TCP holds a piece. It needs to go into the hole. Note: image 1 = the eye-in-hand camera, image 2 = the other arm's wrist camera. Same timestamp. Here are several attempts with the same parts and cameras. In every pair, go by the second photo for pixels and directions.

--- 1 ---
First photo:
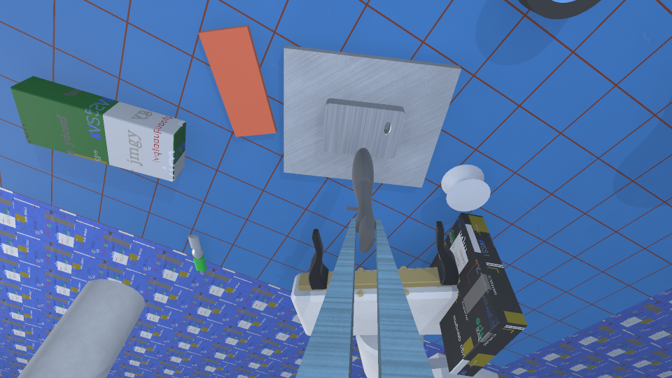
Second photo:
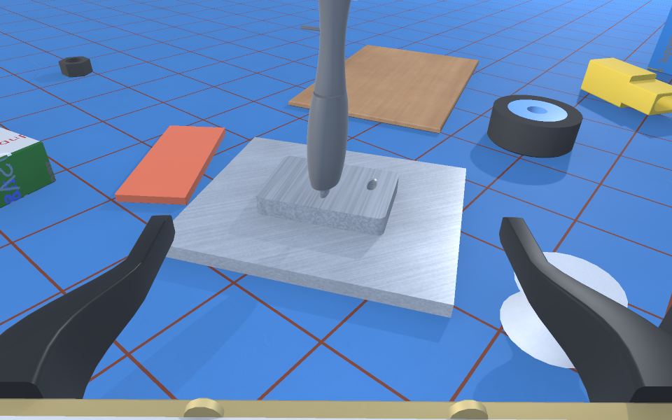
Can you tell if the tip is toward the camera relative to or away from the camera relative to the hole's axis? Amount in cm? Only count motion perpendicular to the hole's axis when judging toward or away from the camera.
Toward, 1.5 cm
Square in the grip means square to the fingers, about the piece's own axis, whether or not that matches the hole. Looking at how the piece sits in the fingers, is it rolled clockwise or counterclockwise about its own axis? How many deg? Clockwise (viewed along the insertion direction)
Clockwise, 11°
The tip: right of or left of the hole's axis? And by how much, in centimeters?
Left, 1.7 cm
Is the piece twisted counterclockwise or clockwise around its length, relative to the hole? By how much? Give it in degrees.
Clockwise, 2°
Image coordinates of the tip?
(324, 193)

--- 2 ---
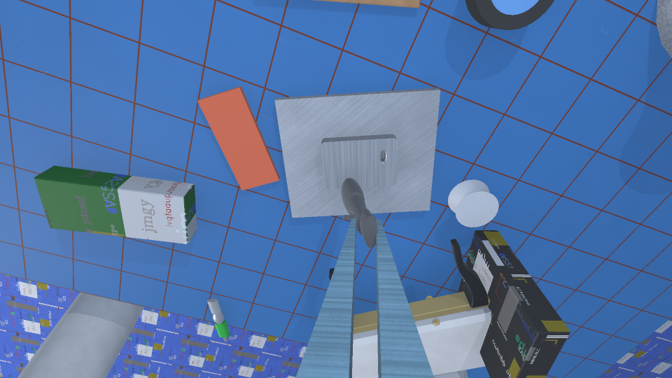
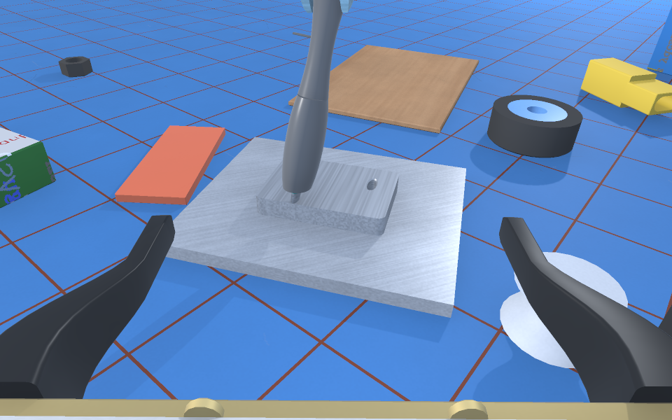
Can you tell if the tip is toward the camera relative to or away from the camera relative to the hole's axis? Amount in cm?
Toward, 1.4 cm
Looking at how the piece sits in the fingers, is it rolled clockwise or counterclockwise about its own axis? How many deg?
Counterclockwise, 2°
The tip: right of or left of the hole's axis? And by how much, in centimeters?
Left, 2.8 cm
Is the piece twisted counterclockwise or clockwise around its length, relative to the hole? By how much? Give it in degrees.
Clockwise, 1°
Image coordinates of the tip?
(295, 200)

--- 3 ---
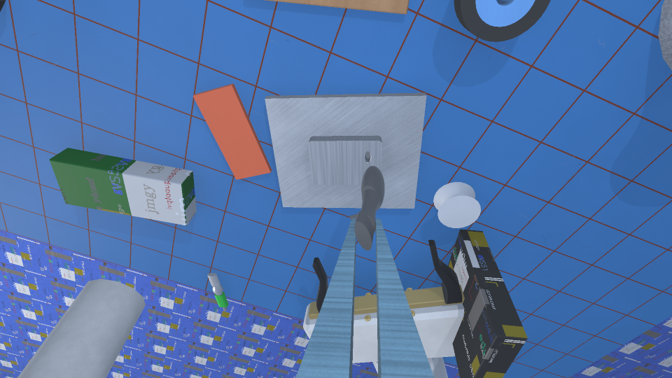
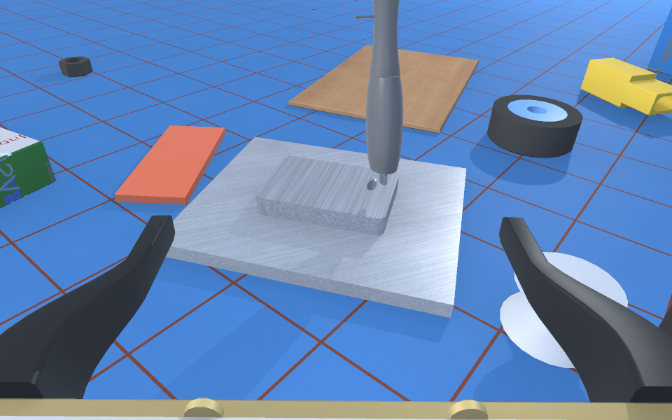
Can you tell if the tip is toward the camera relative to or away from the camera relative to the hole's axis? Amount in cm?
Toward, 0.9 cm
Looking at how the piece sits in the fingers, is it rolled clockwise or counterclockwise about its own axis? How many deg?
Counterclockwise, 19°
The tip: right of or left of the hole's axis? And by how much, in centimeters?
Right, 0.4 cm
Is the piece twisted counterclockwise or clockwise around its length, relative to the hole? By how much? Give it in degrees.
Counterclockwise, 19°
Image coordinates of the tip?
(383, 182)

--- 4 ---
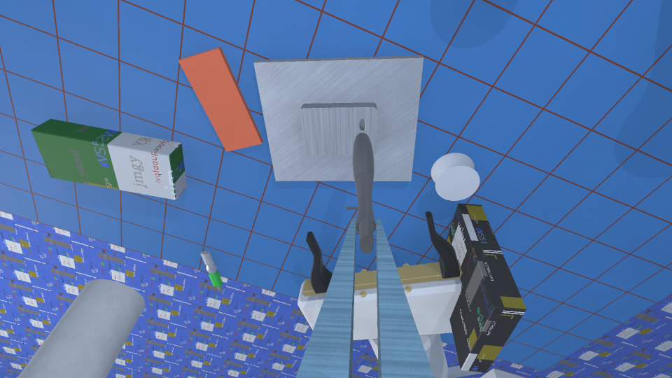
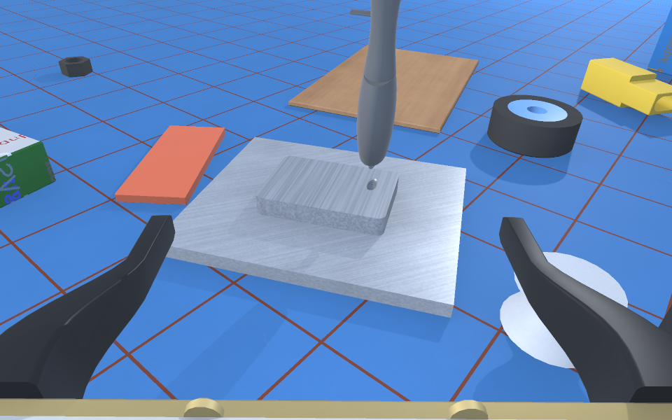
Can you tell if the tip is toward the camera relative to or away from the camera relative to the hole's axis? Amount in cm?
Toward, 0.3 cm
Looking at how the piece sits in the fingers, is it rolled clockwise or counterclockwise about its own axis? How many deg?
Counterclockwise, 1°
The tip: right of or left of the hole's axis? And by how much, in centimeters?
Left, 0.1 cm
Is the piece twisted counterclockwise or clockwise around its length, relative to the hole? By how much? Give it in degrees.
Counterclockwise, 1°
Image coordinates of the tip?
(372, 162)
